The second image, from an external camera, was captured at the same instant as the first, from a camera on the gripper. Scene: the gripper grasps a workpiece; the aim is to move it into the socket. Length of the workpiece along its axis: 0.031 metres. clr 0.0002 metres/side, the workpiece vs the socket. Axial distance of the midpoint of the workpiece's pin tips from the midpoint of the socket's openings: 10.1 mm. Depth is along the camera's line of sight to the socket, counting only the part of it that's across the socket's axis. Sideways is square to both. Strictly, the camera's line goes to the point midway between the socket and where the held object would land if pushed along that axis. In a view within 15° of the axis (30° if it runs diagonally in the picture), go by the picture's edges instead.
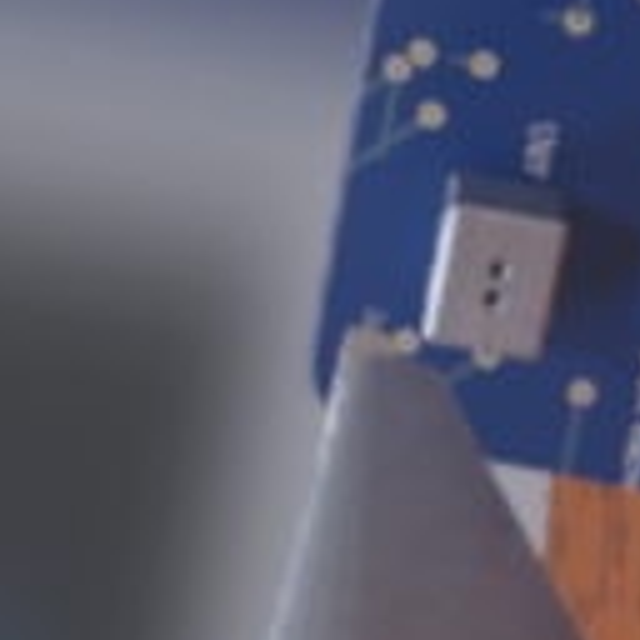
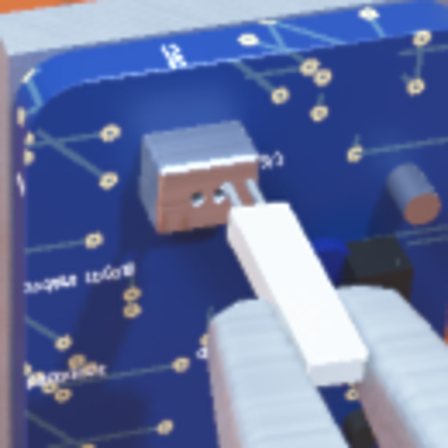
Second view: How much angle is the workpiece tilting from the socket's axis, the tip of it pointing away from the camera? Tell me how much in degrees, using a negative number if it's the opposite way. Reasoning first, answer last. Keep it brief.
If it were straight, the workpiece would be seen about 42° from end-on
It's seen about 41° from end-on
Its tail end leans 42 - 41 = 1° nearer to the camera, so its tip points further from the camera
Answer: +1

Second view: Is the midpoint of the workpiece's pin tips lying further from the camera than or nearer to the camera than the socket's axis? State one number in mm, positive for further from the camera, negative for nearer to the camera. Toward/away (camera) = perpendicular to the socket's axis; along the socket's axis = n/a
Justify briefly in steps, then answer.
The second view: tip at (238, 184), socket at (208, 196)
The first view: tip at (370, 328), socket at (495, 285)
Let g be the gap along the axis, d the offset away from the second view's camera, and s the offset to the right in the second view
s ≈ 3.4 mm
In the second view it looks 0.3 mm out along the axis: 0.66 g + 0.75 d - 0.01 s = 0.3
In the first view it looks -9.0 mm across the axis (right is positive): 0.97 d - 0.25 s = -9.0
Solving: g = 10.1 mm, d = -8.4 mm
Answer: -8.4
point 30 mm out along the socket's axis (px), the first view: (493, 495)
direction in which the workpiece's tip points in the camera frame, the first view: [0.06, -0.26, 0.96]
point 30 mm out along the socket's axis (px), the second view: (298, 369)
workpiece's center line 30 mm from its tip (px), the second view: (332, 364)
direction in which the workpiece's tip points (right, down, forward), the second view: [-0.24, -0.63, 0.73]
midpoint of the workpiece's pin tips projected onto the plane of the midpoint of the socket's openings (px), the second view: (209, 130)
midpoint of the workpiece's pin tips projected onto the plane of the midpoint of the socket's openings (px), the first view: (379, 268)
